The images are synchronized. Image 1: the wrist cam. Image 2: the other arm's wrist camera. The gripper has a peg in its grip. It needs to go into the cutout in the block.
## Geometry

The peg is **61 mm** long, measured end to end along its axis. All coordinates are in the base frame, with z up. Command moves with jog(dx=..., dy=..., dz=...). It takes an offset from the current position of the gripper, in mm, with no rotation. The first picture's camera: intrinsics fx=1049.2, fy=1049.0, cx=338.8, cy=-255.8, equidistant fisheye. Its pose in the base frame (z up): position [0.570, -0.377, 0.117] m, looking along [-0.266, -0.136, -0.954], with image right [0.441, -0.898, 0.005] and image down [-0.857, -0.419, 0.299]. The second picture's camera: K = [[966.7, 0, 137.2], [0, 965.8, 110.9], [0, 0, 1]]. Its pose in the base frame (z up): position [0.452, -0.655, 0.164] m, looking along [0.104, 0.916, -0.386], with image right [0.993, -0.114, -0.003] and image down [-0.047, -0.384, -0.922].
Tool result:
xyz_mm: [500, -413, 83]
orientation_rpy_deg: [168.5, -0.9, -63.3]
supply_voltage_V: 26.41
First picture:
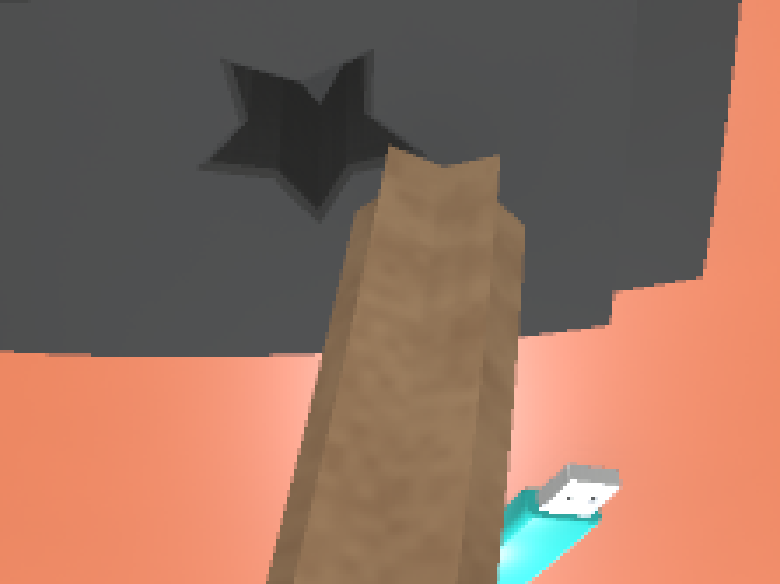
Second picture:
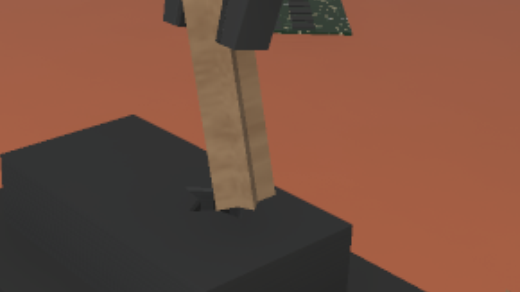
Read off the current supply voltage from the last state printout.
26.41 V

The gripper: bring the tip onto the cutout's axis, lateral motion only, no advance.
jog(dx=-3, dy=14, dz=0)
